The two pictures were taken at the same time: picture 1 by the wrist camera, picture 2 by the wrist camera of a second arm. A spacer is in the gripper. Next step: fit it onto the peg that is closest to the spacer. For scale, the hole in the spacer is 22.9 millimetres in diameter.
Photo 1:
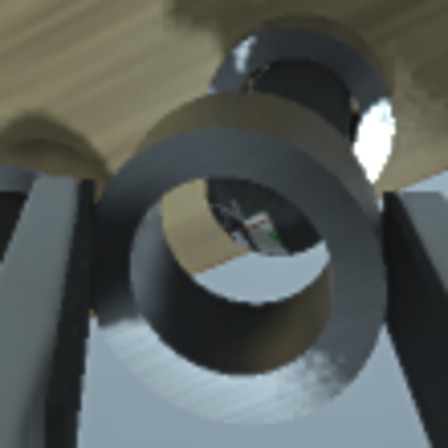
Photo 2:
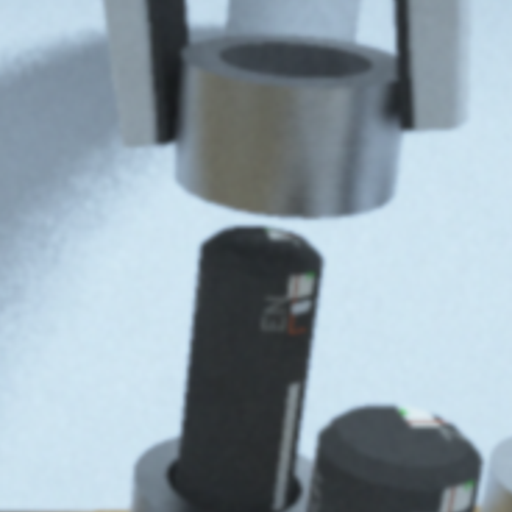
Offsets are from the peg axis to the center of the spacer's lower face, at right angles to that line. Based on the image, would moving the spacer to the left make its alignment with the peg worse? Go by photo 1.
Yes

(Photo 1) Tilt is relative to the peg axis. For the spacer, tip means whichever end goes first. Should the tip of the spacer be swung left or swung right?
It should be swung right.

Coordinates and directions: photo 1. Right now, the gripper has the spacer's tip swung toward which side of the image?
Left

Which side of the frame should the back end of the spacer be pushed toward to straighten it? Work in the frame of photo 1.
Left
